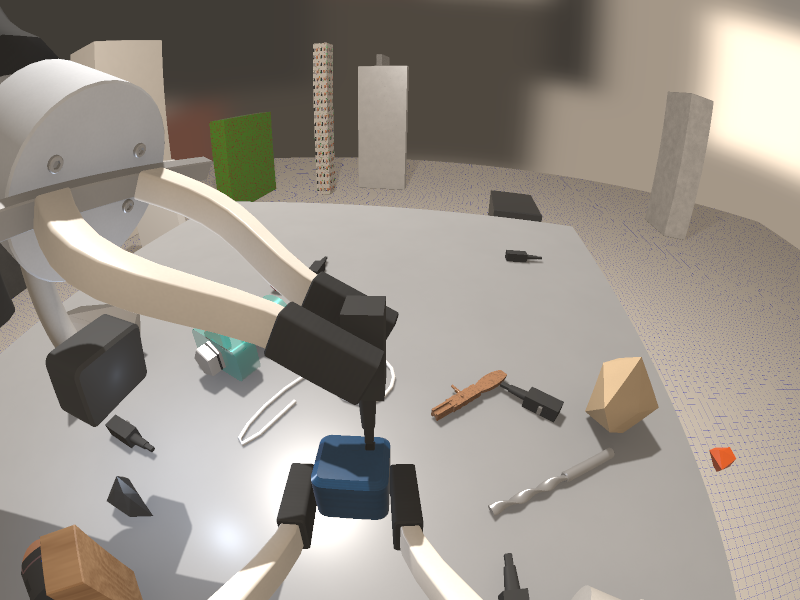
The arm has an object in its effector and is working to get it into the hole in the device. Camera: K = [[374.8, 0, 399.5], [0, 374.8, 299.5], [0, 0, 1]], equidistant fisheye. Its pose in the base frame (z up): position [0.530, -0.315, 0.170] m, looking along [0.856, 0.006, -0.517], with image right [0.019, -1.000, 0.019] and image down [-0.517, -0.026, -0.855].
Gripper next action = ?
It's lined up and straight, so push it straight in.

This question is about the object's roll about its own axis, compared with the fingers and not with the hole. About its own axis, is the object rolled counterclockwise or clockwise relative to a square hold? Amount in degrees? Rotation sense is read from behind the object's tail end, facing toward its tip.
7.5° counterclockwise

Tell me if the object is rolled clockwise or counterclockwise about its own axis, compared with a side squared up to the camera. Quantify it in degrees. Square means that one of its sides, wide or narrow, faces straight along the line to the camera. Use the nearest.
6.7° clockwise

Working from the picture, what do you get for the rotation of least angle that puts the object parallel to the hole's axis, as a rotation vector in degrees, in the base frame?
[0, 0, 0]

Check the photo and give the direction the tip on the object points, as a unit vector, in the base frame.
[-0.14, -0.01, -0.99]

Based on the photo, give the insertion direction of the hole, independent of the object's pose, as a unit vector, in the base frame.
[-0.13, -0.01, -0.99]

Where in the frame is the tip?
(369, 440)

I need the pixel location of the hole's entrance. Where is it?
(370, 445)

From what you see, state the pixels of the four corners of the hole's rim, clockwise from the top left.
(365, 440), (375, 441), (374, 450), (364, 450)

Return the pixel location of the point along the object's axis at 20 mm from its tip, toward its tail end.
(366, 385)

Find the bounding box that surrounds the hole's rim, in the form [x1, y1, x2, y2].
[364, 440, 375, 450]

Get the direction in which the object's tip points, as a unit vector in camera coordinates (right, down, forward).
[-0.01, 0.92, 0.40]

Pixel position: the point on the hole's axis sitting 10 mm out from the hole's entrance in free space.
(368, 420)

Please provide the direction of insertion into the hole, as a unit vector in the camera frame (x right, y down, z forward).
[-0.01, 0.92, 0.40]

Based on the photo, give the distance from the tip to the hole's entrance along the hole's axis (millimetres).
2.3

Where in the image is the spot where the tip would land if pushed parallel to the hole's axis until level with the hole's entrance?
(369, 445)

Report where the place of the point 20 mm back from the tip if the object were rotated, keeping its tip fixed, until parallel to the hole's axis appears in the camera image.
(366, 385)
